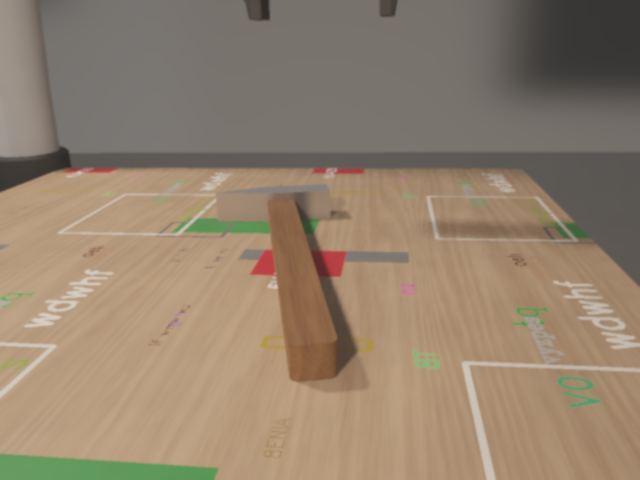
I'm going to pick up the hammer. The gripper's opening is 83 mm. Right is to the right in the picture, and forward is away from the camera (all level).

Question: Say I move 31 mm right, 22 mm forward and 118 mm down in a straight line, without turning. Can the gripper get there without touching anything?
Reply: Yes
